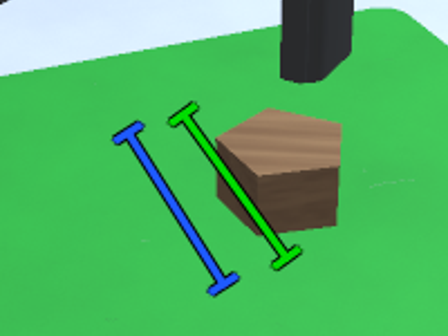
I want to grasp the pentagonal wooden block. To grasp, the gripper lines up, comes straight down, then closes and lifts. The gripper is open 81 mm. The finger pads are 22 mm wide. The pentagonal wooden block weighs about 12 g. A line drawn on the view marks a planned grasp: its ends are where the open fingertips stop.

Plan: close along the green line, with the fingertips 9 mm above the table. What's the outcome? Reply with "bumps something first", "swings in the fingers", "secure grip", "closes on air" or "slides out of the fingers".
secure grip
